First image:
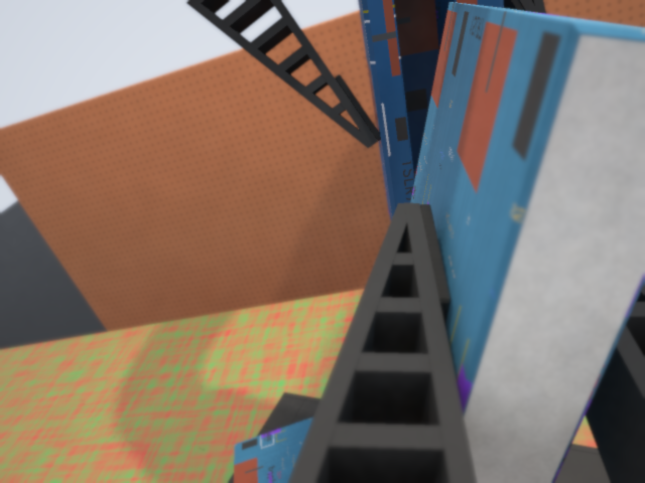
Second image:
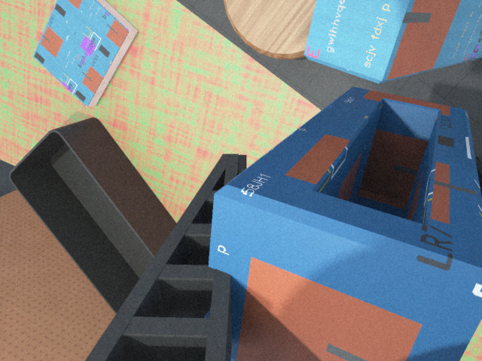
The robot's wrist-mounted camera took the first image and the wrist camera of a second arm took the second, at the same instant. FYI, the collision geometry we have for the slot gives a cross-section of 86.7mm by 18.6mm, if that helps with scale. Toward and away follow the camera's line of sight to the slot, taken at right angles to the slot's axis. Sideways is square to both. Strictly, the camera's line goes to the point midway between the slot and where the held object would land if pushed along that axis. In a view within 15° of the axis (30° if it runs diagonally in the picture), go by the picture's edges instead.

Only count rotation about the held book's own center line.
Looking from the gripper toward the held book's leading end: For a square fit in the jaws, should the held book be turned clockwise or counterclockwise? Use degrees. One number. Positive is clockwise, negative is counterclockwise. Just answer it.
-6.1
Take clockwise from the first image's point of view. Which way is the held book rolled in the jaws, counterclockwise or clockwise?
Clockwise
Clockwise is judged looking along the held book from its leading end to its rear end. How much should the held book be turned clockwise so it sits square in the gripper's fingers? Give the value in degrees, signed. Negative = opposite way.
6.1
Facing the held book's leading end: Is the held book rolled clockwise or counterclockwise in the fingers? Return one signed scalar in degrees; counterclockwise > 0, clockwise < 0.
6.1
